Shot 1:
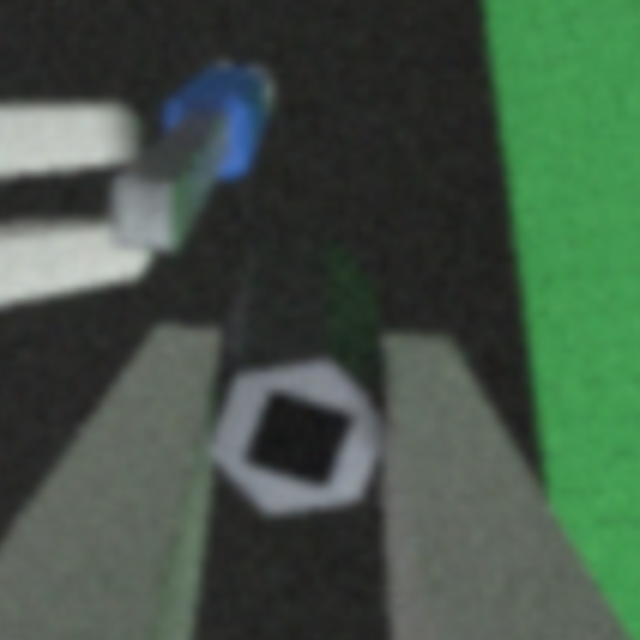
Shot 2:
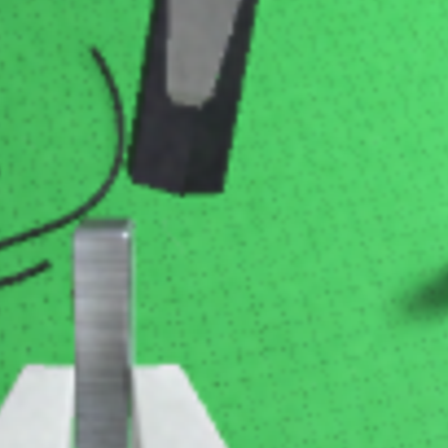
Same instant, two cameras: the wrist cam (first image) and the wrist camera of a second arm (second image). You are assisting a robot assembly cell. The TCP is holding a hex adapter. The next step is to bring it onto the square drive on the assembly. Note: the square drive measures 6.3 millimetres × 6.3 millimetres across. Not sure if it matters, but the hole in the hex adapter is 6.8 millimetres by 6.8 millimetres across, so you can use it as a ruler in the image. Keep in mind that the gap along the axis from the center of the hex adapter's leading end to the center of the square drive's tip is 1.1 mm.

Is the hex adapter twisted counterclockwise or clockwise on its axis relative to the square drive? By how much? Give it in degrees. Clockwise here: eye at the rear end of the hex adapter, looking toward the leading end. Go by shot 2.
clockwise, 17.3°
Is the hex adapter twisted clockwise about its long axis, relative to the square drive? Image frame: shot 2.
yes
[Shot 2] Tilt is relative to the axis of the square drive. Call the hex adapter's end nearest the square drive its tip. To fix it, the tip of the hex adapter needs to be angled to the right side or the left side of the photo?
It needs to be angled to the right side.
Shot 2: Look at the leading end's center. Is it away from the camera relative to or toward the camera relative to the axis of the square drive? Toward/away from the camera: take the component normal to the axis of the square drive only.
away
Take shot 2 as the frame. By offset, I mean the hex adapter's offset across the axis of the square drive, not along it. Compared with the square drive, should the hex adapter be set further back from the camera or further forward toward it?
Further forward
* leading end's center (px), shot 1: [303, 297]
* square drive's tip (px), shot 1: [144, 216]
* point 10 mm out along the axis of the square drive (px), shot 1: [129, 235]
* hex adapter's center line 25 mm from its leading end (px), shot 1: [299, 420]
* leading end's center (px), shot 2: [173, 181]
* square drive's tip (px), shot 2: [104, 223]
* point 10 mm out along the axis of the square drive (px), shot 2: [103, 136]
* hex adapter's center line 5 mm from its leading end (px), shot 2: [179, 143]
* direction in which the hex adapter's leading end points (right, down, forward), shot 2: [-0.15, 0.96, 0.23]
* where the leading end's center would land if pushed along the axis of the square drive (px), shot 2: [172, 189]
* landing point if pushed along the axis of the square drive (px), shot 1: [304, 295]
